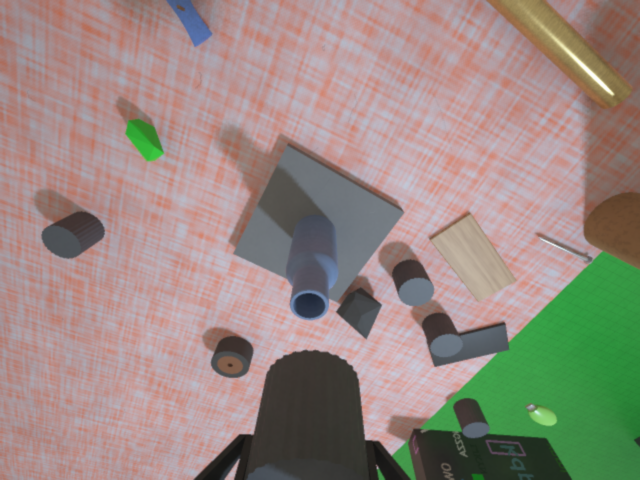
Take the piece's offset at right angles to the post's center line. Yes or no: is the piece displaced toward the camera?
Yes
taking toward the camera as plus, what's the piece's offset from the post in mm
+21 mm
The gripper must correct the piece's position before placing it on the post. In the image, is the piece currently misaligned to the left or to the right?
To the right
